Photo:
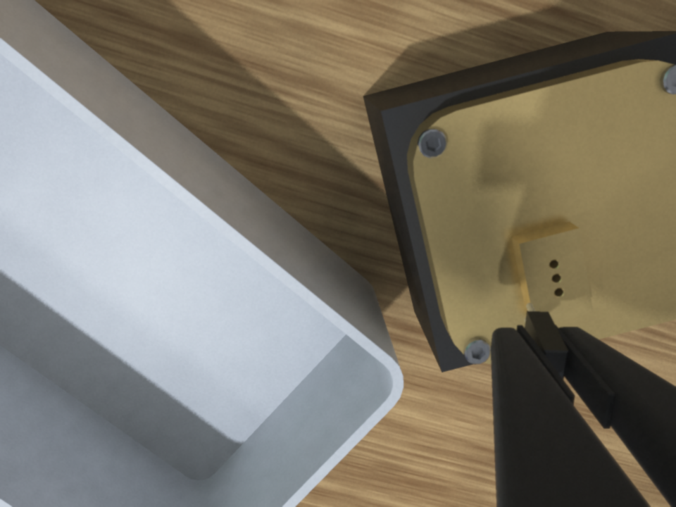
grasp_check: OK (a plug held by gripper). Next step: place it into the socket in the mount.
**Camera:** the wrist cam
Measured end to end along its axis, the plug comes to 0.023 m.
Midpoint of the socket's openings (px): x=556, y=278
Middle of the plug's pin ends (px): x=527, y=319
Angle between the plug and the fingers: 7 degrees
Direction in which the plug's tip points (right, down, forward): [0.04, -0.38, 0.92]
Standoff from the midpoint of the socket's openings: 7.4 mm
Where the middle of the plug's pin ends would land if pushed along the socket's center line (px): x=517, y=308
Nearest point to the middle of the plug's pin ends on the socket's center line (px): x=568, y=289
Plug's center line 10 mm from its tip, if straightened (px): x=542, y=337
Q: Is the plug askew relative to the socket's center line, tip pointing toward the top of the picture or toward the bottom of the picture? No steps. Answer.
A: Up
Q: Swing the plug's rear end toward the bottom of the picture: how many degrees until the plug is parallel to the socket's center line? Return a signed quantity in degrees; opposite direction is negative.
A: -6
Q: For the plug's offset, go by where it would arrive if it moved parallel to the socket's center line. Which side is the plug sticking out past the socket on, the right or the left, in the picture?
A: left
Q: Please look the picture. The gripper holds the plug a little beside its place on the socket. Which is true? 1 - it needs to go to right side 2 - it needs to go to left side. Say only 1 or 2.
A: 1
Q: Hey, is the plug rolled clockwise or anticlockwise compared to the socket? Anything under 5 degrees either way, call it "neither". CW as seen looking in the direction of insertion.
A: Clockwise
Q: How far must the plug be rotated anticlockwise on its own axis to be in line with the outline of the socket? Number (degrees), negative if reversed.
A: 15
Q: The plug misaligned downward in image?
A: Yes
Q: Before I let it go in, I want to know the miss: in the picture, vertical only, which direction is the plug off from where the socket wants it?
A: Down
